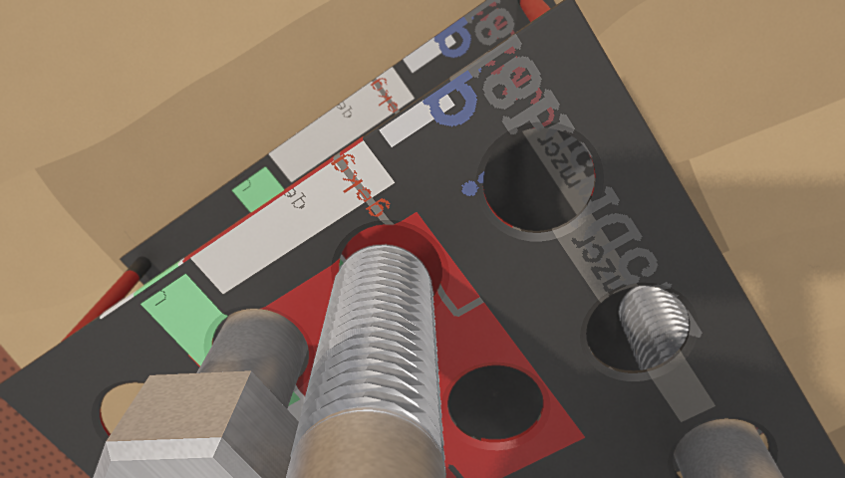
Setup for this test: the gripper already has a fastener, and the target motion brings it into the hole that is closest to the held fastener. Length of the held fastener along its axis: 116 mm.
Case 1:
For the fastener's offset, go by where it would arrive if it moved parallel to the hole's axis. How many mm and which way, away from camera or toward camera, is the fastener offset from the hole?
1 mm away from the camera.
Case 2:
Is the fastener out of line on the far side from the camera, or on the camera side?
On the far side from the camera, 1 mm.
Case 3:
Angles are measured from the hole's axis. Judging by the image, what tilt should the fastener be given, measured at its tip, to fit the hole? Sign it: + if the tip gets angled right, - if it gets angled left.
3°
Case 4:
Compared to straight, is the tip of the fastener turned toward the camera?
No
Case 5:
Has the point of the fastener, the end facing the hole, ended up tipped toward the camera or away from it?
Away from it
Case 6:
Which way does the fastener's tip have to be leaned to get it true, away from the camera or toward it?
Toward
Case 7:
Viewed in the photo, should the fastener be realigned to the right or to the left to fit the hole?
Right
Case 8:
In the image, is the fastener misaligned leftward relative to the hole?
Yes
